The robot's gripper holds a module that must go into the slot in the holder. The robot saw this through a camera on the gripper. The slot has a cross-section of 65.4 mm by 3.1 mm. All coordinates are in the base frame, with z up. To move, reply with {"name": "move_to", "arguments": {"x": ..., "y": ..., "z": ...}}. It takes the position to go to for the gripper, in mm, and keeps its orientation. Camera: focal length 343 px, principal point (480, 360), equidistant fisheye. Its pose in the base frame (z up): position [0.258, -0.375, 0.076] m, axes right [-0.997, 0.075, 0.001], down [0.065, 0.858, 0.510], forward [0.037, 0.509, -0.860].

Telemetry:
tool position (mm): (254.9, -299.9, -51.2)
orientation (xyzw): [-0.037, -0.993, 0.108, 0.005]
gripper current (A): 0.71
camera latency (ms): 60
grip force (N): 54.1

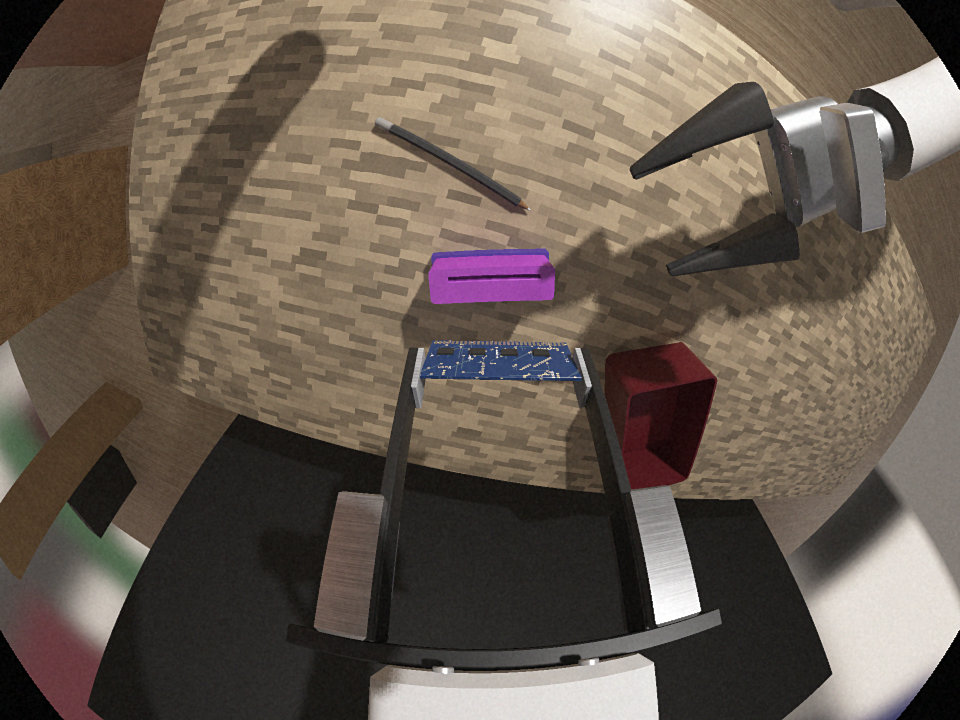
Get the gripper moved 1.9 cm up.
{"name": "move_to", "arguments": {"x": 254.9, "y": -299.9, "z": -32.2}}
